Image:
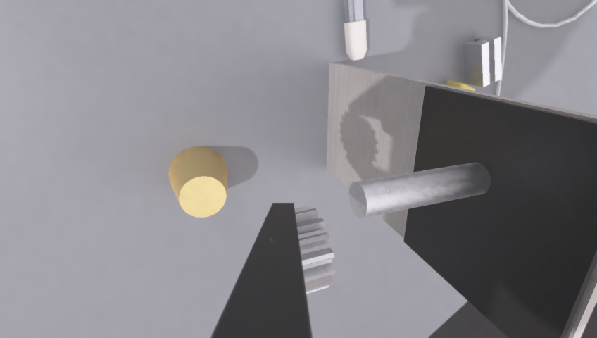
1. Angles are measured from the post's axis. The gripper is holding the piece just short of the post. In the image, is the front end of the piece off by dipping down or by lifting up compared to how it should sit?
up
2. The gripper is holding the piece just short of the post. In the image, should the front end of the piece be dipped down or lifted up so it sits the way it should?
down
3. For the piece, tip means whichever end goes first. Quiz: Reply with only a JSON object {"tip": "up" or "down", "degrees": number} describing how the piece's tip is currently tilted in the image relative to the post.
{"tip": "up", "degrees": 2}
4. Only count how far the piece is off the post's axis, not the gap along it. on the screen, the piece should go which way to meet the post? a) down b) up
b
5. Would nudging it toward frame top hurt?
No
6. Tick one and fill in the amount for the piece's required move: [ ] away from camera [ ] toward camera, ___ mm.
Toward camera, 18.0 mm
